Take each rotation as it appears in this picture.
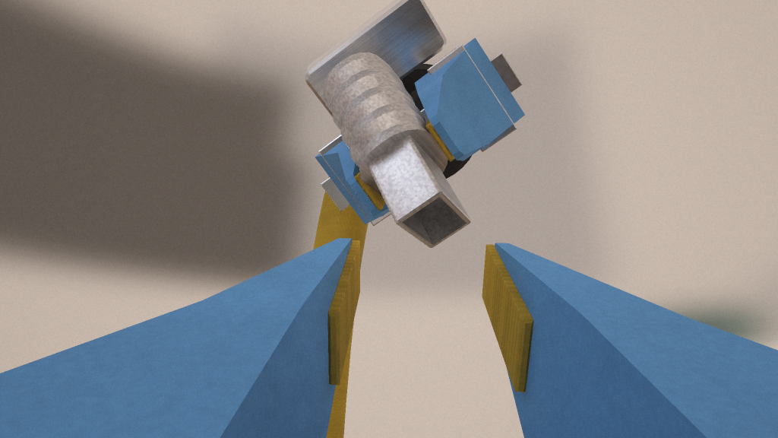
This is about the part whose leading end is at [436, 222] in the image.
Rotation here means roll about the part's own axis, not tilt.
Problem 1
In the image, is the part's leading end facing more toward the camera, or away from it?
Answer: toward
